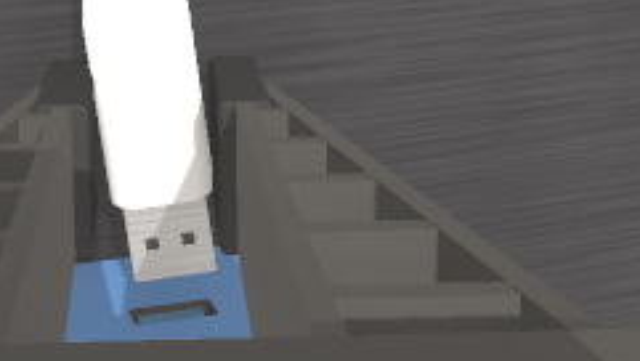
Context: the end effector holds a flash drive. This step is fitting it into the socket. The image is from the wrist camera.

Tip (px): (175, 271)
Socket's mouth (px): (172, 312)
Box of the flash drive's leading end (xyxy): [135, 258, 216, 283]
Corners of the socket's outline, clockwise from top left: (126, 309), (208, 298), (219, 314), (135, 325)
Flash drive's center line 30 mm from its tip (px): (144, 75)
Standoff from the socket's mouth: 4.2 mm
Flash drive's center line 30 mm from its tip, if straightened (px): (177, 75)
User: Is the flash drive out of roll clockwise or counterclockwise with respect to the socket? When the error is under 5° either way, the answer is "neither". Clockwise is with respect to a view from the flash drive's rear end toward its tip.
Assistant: Clockwise
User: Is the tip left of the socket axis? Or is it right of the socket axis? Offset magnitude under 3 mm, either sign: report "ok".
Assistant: ok
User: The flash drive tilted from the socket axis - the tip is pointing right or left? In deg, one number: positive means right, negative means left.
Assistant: 9
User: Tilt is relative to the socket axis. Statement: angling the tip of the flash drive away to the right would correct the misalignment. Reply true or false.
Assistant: false
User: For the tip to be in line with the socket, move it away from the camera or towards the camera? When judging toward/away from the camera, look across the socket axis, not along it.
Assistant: Towards
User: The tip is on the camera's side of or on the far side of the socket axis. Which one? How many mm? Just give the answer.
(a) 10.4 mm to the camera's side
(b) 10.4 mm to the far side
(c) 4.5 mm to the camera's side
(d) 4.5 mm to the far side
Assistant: d
